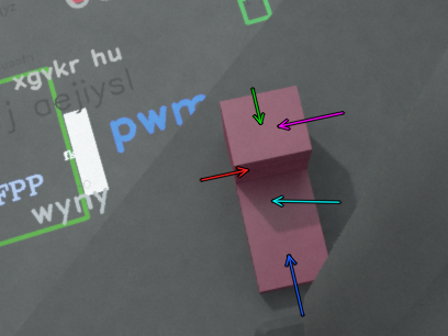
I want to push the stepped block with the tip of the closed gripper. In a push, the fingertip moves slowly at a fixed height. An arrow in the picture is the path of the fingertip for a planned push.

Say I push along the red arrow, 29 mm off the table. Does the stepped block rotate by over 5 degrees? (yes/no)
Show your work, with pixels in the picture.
The push goes from [201, 180] to [247, 170].
In the picture, it goes mostly right.
The center of mass is at [270, 167].
The push's line passes through the center of mass.
Pushing right, through the center of mass, slides it with almost no turn.
Answer: no
